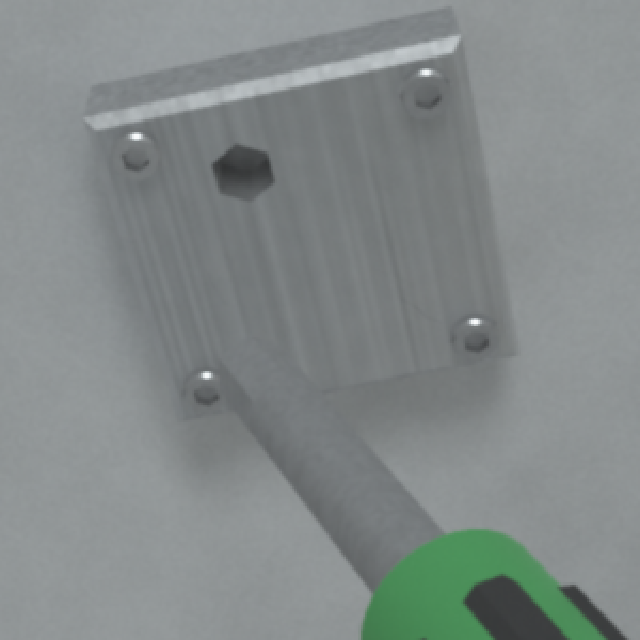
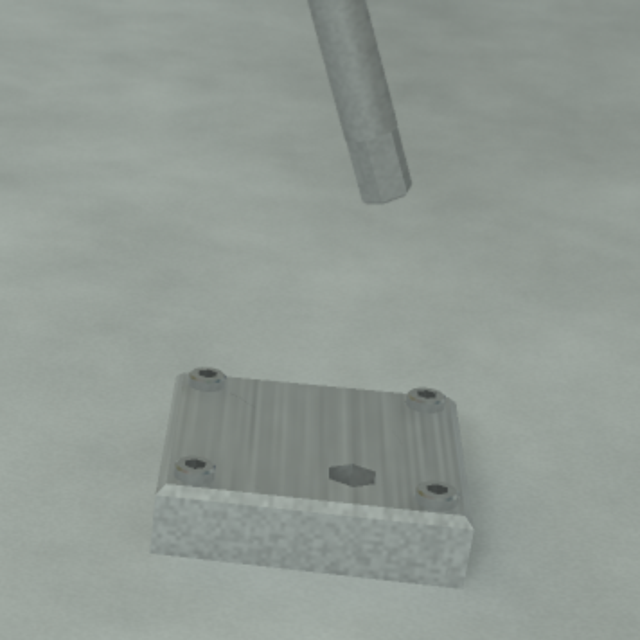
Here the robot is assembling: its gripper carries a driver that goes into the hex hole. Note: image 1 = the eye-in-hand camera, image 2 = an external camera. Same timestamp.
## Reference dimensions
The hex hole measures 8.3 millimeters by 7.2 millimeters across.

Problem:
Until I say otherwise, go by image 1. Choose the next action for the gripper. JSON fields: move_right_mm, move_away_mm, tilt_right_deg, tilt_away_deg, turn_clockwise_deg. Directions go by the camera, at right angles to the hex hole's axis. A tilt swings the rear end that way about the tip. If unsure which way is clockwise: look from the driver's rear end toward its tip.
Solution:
{"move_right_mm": -1.0, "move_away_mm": 0.4, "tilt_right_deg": -21, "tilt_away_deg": 5, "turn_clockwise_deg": -13}
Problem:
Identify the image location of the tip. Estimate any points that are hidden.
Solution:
(249, 367)
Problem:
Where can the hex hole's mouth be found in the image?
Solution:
(243, 173)
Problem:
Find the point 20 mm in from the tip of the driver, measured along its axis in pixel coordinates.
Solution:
(328, 464)
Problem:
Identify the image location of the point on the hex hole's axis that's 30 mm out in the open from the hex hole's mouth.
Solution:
(240, 291)
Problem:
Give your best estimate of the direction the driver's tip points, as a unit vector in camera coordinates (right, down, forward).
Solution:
[-0.36, -0.36, 0.86]
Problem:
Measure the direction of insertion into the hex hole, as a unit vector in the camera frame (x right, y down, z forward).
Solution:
[0.00, -0.47, 0.88]
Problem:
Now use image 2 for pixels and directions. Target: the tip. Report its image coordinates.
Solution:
(388, 195)
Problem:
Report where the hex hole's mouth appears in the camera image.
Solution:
(352, 475)
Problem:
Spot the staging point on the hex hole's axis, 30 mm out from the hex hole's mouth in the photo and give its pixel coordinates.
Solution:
(380, 297)
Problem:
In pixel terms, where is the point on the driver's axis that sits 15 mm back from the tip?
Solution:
(362, 99)
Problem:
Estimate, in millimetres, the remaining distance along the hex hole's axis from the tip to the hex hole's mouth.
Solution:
46 mm
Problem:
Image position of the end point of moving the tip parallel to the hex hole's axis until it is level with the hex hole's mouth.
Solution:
(345, 475)
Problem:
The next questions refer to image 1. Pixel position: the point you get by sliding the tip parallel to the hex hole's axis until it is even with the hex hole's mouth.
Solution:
(251, 170)
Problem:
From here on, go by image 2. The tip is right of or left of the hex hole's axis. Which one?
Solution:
left
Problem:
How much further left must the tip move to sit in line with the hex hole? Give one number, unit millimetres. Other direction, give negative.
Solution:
-1
